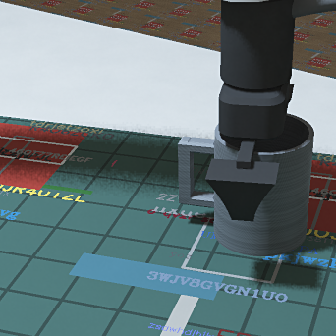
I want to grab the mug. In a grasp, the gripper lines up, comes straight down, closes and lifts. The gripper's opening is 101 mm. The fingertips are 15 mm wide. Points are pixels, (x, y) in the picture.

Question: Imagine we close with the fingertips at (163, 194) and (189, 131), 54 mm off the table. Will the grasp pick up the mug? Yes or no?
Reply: Yes
